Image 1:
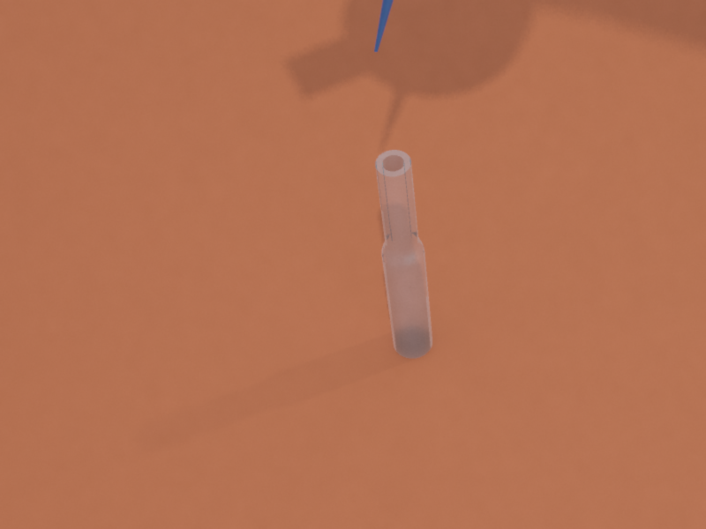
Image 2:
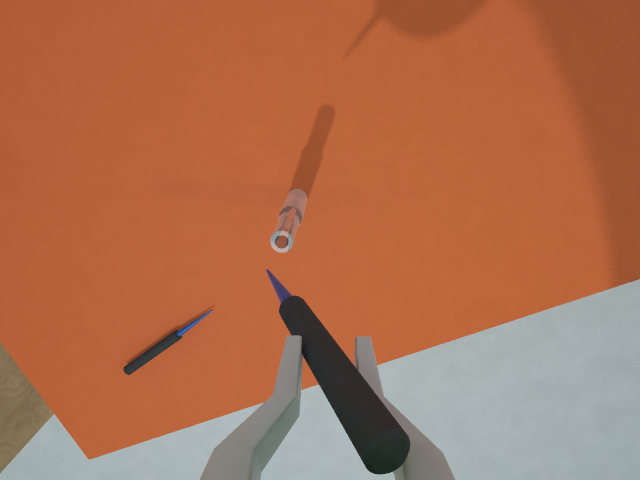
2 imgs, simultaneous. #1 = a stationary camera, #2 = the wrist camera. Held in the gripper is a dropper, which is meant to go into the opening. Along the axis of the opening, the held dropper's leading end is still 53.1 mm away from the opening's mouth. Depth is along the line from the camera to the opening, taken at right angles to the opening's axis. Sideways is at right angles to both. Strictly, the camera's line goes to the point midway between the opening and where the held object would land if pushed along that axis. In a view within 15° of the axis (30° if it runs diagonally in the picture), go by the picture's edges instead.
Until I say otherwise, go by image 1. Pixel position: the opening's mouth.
(393, 163)
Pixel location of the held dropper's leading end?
(375, 51)
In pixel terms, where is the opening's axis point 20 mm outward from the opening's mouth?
(389, 125)
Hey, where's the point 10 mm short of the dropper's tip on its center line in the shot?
(381, 25)
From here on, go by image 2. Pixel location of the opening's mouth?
(281, 241)
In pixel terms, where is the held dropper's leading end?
(267, 270)
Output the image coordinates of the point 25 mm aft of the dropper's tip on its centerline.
(280, 289)
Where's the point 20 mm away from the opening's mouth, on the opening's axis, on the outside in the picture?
(277, 253)
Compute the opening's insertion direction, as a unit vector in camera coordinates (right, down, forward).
[0.02, -0.31, 0.95]
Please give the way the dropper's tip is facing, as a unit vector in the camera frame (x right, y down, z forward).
[-0.32, -0.23, 0.92]
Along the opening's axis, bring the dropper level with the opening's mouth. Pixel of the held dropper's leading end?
(281, 235)
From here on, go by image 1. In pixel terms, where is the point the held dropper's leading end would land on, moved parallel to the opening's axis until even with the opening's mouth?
(387, 156)
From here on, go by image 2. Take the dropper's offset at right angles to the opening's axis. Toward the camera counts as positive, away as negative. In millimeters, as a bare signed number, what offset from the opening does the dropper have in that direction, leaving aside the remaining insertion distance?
3.7
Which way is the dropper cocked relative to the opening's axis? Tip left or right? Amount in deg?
17 degrees left
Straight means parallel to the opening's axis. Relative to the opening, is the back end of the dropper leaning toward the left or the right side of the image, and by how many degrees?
Toward the right side, 17 degrees
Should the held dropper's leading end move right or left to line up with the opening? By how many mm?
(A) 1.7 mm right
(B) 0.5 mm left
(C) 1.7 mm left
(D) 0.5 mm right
A
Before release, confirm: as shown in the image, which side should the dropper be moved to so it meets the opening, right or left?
Right
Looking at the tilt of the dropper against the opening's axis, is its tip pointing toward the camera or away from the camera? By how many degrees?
11 degrees away
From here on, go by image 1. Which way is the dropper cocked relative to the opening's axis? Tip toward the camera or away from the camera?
toward
